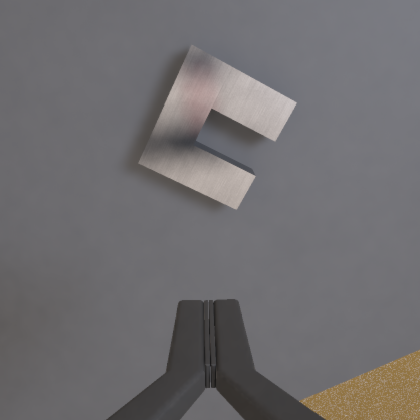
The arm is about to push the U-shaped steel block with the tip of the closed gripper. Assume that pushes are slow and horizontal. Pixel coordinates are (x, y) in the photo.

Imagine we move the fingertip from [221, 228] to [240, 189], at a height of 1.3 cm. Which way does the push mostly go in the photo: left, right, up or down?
up

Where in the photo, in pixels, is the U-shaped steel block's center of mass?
[210, 128]

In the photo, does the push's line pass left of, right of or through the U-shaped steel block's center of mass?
Right of it

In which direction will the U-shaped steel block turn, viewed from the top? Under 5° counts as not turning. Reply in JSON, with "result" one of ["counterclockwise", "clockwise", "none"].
{"result": "counterclockwise"}
